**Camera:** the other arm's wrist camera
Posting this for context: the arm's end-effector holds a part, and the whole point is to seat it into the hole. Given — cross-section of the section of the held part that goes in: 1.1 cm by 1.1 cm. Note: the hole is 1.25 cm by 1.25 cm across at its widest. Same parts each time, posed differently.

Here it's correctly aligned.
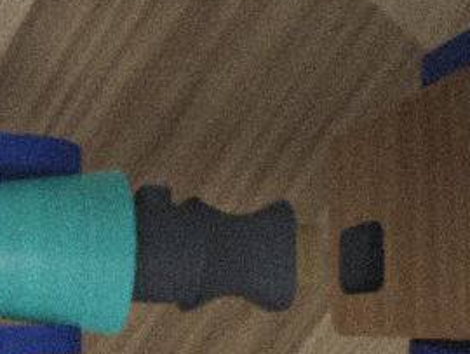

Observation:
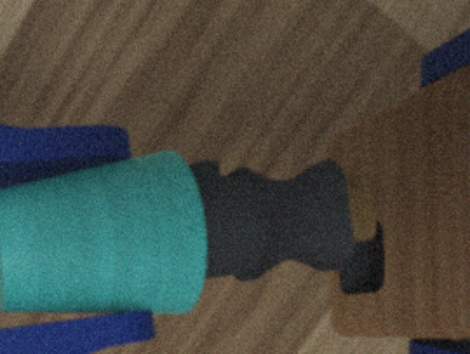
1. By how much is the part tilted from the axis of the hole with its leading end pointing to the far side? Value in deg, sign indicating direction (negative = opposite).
3.7

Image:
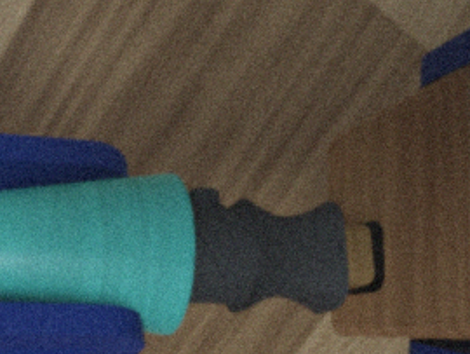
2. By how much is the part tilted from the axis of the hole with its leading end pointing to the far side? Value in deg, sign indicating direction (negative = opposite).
0.0

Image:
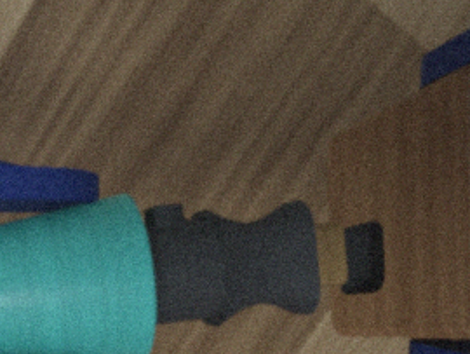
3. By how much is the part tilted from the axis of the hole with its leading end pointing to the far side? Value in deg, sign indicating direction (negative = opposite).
-0.6
